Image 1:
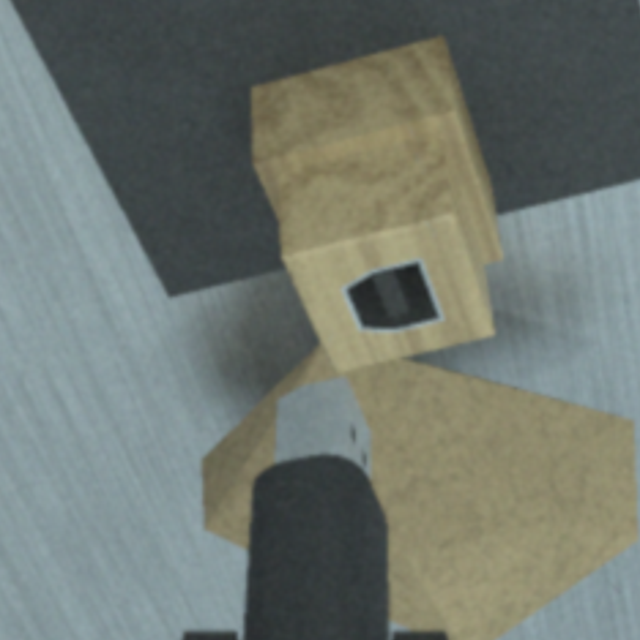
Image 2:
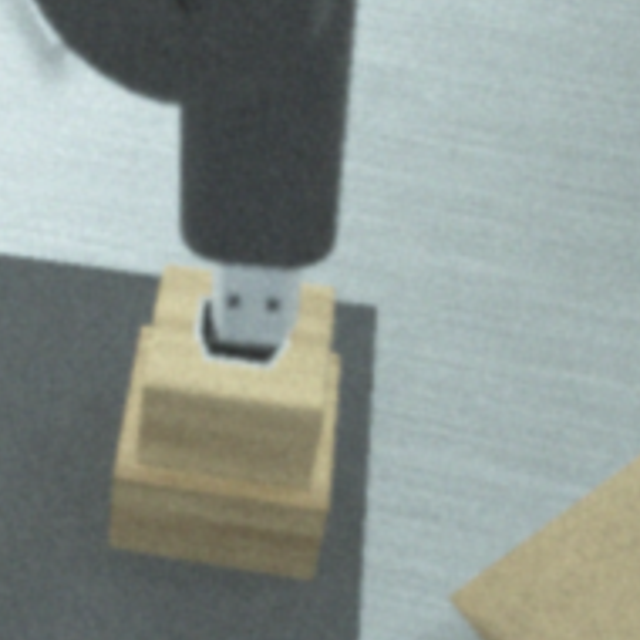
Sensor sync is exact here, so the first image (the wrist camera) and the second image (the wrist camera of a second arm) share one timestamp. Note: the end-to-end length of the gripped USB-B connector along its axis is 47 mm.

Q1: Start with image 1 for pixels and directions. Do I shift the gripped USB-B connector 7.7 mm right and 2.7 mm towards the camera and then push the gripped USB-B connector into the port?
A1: No. Swing the gripped USB-B connector's back end 3° right and 3° away from the camera, pivoting on its leading end. Then make that move, and slide it straight in.
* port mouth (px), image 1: [391, 299]
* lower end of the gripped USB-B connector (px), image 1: [322, 410]
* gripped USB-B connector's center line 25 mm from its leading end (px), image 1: [318, 616]
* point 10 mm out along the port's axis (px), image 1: [399, 372]
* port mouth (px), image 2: [241, 332]
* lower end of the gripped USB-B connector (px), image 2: [255, 314]
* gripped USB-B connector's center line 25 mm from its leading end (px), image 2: [263, 118]
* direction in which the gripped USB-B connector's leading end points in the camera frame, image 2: [0.08, 0.70, 0.71]
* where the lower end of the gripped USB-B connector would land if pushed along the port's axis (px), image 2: [243, 394]
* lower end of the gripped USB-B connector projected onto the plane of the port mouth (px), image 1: [317, 324]
